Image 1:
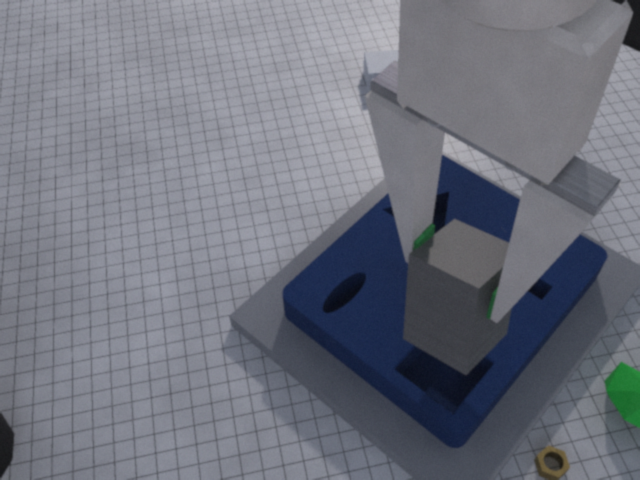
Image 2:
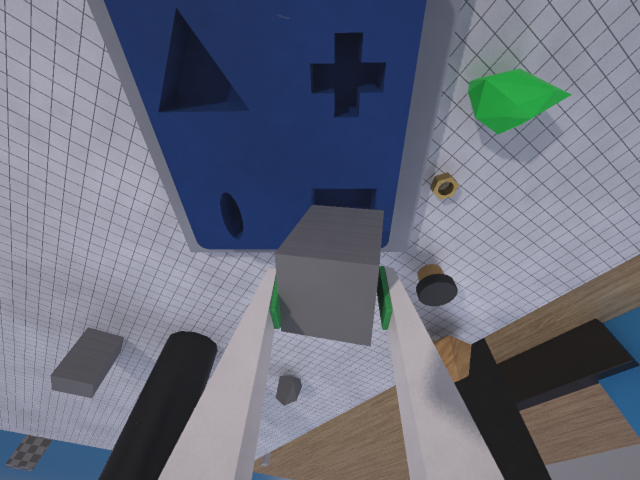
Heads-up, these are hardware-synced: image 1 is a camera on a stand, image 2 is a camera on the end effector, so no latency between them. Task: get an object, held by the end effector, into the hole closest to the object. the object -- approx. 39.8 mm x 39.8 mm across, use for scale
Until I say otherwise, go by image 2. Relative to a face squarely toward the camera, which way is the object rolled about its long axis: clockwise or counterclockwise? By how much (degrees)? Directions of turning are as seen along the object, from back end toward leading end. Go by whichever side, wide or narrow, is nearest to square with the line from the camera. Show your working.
Across its leading end, its midline runs from (312, 236) to (380, 243)
Square to the camera, that would run from (313, 229) to (378, 251)
So it's rolled about 14° counterclockwise
Answer: counterclockwise, 14 deg
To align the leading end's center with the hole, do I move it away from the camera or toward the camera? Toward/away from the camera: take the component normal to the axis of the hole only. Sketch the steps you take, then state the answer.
Image 2: leading end at (345, 240), hole at (343, 216)
Image 1: leading end at (455, 336), hole at (444, 365)
Let g be the gap along the axis, d the offset away from image 2's camera, and s the offset to the right in image 2
s ≈ 0.4 mm
In image 2 it looks 13.5 mm out along the axis: 0.56 g + 0.83 d = 13.5
In image 1 it looks 16.6 mm out along the axis: 0.48 g - 0.83 d - 0.28 s = 16.6
Solving: g = 29.0 mm, d = -3.3 mm
Answer: away
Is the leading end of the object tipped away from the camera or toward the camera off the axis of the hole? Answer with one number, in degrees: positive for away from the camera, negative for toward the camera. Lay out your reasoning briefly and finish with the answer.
Leading end at (345, 240)
50 mm back along its center line: (328, 290)
If it were straight, that would be at (350, 310)
The difference has a component of 16.5 px toward the camera
At about 1.5 px/mm, that's 16.5 / 1.5 = 11.0 mm
Its back end leans asin(11.0 / 50) = 13° that way, so its leading end points away from the camera
Answer: 13
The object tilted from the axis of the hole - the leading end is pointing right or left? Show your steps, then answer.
Leading end at (345, 240)
50 mm back along its center line: (328, 290)
If it were straight, that would be at (350, 310)
The difference has a component of 19.9 px left
At about 2.3 px/mm, that's 19.9 / 2.3 = 8.7 mm
Its back end leans asin(8.7 / 50) = 10° that way, so its leading end points right
Answer: right
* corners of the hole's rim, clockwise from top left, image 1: (436, 322), (494, 362), (452, 412), (394, 368)
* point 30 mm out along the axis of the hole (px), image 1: (451, 339)
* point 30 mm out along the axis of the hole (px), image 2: (345, 245)
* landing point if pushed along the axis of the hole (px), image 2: (343, 212)
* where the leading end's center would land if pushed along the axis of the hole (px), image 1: (448, 361)
